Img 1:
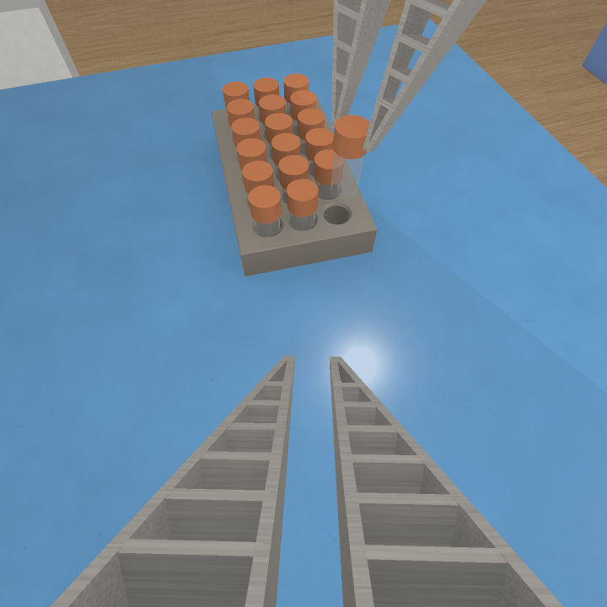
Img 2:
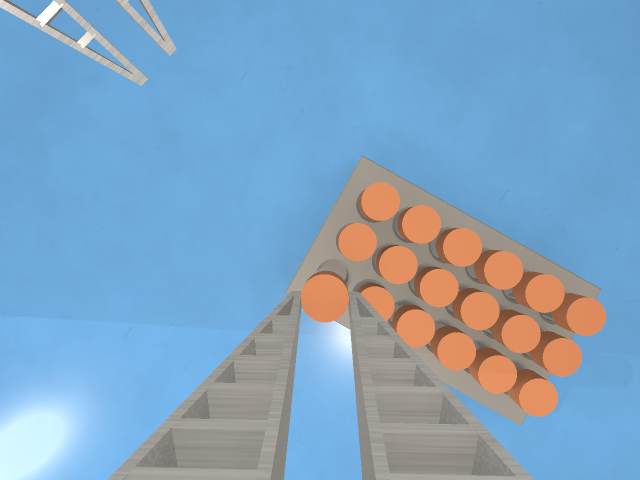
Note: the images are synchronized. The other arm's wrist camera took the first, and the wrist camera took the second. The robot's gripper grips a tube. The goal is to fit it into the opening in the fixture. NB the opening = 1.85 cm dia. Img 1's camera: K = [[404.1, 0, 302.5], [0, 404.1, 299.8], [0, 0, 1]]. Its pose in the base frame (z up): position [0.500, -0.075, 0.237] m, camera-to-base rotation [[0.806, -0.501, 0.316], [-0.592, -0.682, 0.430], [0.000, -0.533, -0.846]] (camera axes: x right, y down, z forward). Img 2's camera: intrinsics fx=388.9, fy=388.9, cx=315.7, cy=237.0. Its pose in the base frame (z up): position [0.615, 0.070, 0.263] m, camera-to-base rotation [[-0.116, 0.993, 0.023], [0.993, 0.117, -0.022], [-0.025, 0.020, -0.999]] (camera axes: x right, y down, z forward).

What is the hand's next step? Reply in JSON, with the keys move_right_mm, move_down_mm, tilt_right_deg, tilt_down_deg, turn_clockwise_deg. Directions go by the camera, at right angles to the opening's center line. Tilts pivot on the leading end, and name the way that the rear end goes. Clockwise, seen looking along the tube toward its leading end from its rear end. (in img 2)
{"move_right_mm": 3.8, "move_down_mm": -0.6, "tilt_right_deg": 2, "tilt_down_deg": 0, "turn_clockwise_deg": 0}
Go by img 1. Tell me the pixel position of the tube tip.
(343, 191)
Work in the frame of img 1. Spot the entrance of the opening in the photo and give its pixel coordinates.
(336, 213)
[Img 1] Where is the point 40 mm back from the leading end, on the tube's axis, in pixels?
(351, 139)
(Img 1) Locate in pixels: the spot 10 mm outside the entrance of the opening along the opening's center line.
(337, 202)
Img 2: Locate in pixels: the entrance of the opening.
(333, 276)
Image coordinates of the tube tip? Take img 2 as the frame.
(327, 282)
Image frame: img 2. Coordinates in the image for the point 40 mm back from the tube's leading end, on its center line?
(325, 294)
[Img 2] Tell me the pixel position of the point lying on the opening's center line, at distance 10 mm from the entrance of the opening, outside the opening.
(333, 278)
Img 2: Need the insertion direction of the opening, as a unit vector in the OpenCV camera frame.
[0.02, -0.02, 1.00]
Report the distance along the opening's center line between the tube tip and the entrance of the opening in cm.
2.31 cm
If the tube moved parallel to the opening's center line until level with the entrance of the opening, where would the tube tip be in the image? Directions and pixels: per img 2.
(327, 277)
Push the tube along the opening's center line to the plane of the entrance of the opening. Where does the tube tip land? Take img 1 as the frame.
(340, 215)
